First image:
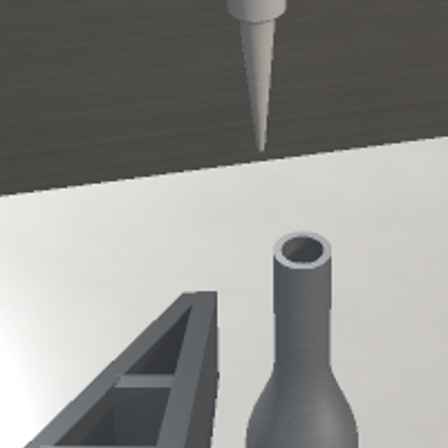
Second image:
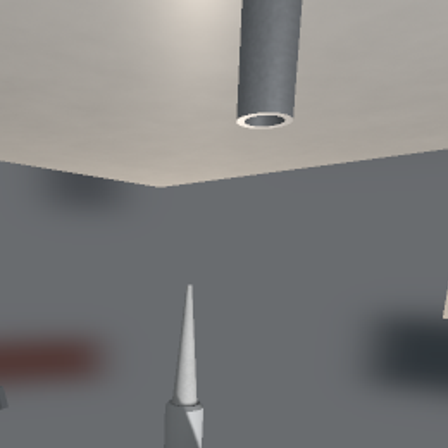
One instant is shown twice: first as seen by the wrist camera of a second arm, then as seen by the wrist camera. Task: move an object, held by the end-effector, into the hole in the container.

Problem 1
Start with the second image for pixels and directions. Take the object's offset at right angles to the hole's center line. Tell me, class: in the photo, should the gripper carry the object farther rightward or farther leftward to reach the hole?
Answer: It should carry it farther rightward.
